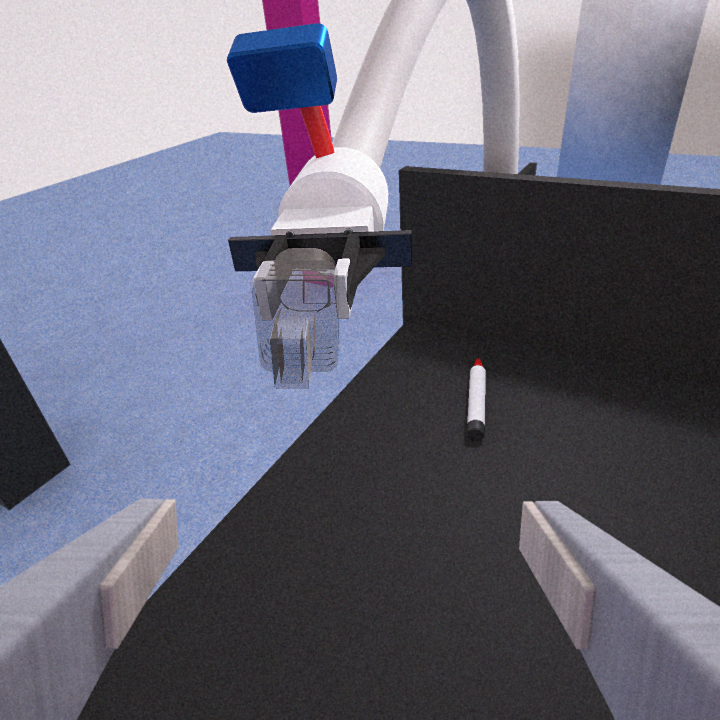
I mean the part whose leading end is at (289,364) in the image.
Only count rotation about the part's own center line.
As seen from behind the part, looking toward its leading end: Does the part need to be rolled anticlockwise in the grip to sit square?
No
